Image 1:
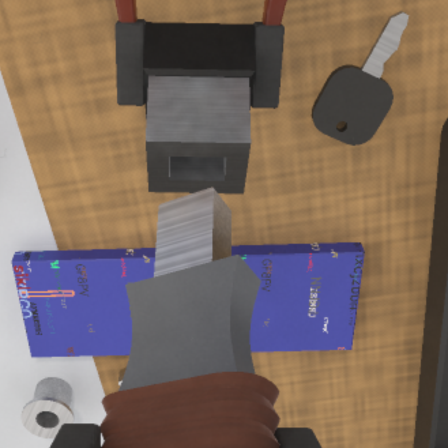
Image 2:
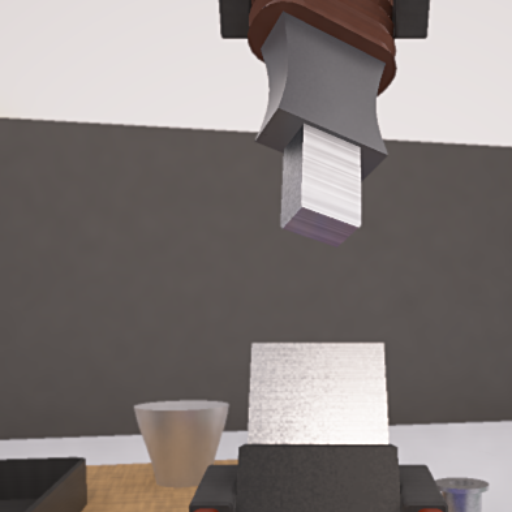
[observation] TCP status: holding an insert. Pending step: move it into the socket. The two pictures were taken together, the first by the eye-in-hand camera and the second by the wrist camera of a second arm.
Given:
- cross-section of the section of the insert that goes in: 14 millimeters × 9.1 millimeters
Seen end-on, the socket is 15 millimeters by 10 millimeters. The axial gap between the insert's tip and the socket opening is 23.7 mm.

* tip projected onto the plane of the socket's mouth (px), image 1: (196, 124)
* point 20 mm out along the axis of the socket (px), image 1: (196, 233)

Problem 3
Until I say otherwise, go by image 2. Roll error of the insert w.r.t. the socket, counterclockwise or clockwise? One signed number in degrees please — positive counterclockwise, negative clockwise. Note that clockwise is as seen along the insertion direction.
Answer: +30
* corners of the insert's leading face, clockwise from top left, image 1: (160, 203), (212, 186), (229, 208), (179, 224)

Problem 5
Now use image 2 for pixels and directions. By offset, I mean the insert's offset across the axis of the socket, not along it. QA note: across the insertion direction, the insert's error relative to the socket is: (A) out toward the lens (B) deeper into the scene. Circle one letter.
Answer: A

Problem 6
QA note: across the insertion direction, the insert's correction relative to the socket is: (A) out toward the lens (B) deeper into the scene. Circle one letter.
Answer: B
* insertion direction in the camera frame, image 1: [0.02, -0.91, 0.41]
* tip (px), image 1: (195, 206)
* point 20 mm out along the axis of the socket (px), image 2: (317, 289)
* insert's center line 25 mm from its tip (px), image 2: (322, 132)
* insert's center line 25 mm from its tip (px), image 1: (191, 300)
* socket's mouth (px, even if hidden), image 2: (317, 367)
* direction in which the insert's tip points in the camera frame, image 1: [0.04, -0.89, 0.46]
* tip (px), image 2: (320, 227)
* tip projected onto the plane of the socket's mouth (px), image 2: (321, 327)

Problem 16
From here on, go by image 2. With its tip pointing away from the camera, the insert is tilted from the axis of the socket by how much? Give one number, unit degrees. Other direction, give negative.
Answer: +3
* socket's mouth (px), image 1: (197, 169)
